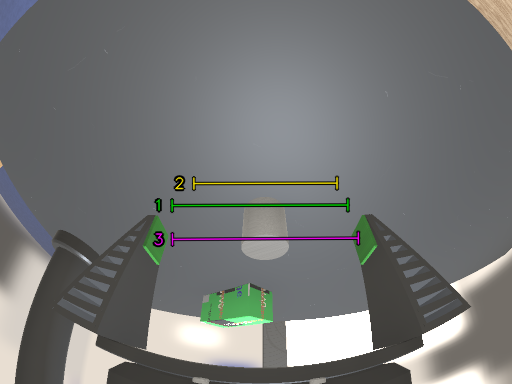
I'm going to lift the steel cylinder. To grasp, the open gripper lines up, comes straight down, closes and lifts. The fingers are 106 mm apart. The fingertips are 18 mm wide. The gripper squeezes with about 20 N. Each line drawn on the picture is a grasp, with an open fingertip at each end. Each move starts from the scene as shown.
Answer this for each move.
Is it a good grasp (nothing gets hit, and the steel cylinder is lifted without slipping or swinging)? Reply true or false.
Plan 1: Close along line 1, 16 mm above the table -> false
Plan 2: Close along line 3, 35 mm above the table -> false
